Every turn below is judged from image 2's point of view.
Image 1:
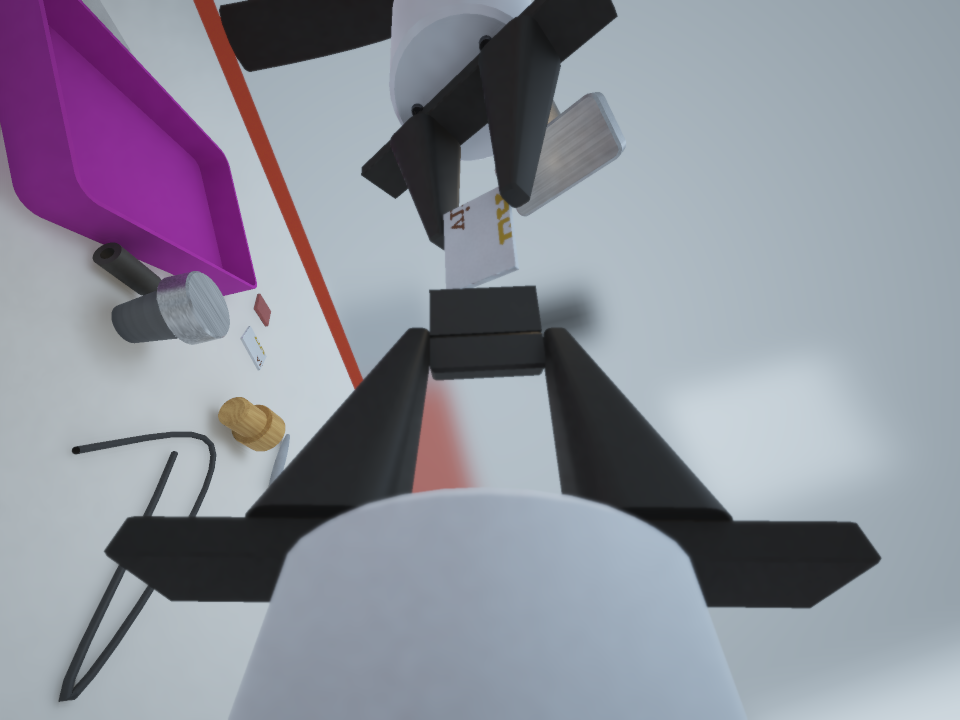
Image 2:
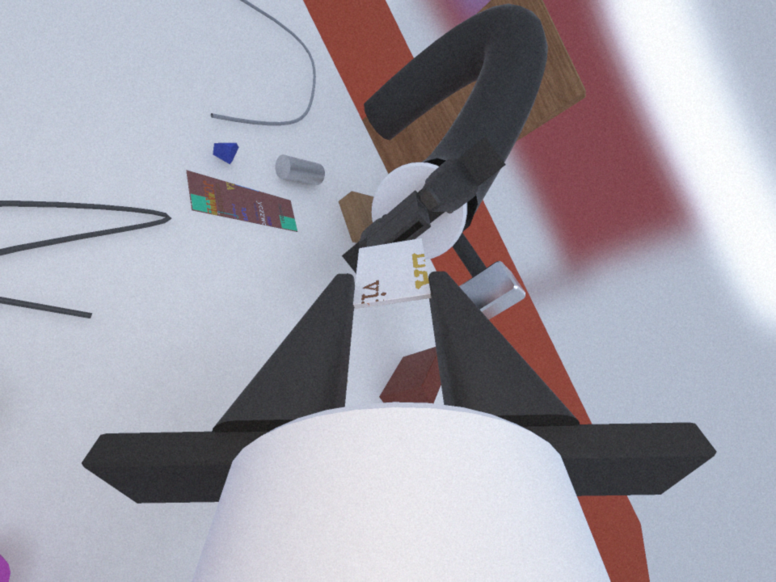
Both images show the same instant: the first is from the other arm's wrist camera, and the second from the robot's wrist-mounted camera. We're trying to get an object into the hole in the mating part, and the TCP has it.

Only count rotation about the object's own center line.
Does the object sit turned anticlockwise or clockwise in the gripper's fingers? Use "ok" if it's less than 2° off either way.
Anticlockwise
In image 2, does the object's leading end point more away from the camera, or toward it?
Away
